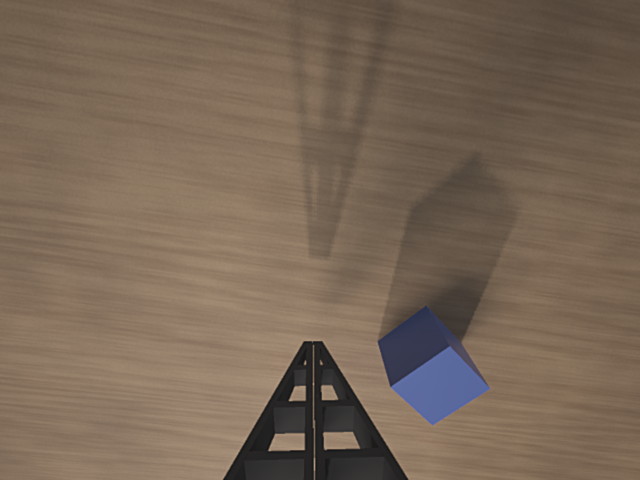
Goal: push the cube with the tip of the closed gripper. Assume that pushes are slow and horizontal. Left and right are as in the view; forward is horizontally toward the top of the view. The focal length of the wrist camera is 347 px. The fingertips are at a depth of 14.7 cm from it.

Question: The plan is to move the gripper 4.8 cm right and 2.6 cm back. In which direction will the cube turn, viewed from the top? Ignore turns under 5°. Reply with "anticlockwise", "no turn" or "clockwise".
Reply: anticlockwise
